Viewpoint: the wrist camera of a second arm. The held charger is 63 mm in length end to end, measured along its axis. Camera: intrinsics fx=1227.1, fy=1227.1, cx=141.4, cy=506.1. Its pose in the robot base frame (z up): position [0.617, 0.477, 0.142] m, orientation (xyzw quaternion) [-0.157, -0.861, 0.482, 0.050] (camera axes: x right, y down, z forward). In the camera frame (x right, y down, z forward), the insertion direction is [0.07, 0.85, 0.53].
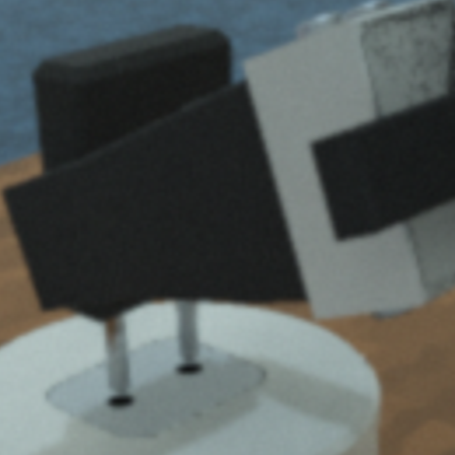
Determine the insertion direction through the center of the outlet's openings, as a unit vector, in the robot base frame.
[0.00, 0.00, -1.00]

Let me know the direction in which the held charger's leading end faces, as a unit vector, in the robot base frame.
[0.00, 0.00, -1.00]
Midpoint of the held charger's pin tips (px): (155, 372)
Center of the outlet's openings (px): (155, 384)
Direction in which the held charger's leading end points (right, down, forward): [0.07, 0.85, 0.53]

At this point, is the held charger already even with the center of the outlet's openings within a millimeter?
No
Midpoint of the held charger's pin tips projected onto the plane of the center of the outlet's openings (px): (155, 384)
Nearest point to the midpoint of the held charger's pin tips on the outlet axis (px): (155, 372)
